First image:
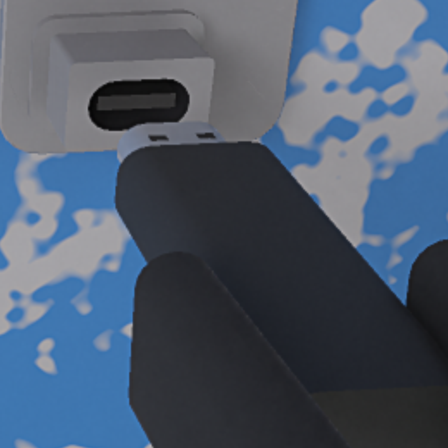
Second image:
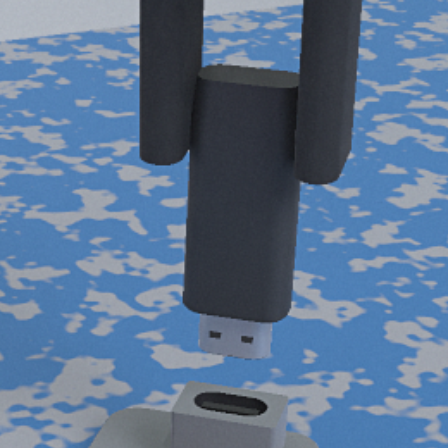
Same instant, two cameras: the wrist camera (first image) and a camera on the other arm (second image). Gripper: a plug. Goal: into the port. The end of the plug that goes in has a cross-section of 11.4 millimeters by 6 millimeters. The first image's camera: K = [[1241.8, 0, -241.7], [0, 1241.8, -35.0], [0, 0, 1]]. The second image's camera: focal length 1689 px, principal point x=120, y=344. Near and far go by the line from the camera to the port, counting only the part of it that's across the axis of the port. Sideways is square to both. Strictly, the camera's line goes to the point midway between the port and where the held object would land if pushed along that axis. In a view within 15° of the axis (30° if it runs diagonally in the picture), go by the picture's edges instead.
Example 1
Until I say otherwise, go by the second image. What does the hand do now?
It's lined up and straight, so guide it straight in.

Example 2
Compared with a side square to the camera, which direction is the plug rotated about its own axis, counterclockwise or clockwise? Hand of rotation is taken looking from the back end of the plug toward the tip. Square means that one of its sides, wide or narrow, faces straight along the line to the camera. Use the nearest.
Clockwise
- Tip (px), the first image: x=168, y=145
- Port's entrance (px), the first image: x=138, y=105
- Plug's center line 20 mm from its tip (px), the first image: x=243, y=251
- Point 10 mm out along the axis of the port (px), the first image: x=169, y=147
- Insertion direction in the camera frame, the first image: [-0.05, -0.35, 0.93]
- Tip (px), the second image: x=234, y=349
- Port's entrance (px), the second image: x=230, y=403
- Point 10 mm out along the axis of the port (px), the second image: x=233, y=347
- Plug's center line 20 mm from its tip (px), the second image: x=241, y=230
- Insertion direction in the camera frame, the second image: [-0.02, 0.90, 0.44]
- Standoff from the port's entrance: 9.7 mm
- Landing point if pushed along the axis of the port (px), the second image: x=230, y=403
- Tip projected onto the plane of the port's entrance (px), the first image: x=138, y=105
